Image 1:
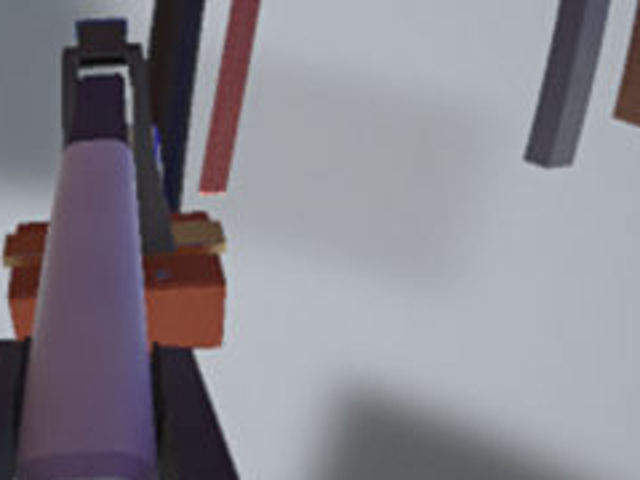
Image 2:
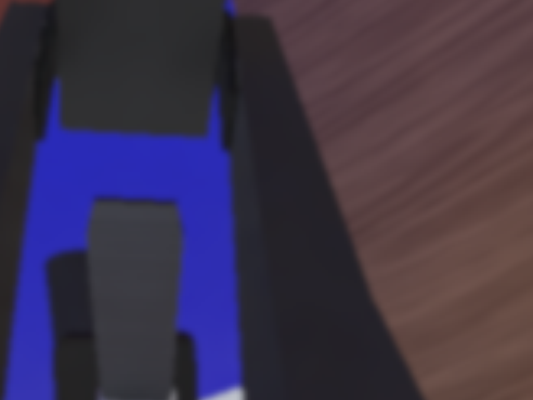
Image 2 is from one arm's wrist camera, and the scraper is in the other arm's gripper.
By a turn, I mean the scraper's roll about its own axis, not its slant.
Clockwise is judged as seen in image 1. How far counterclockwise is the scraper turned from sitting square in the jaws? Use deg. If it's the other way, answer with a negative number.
7

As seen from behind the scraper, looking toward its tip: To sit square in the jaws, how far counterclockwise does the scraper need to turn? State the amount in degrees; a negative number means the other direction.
-7
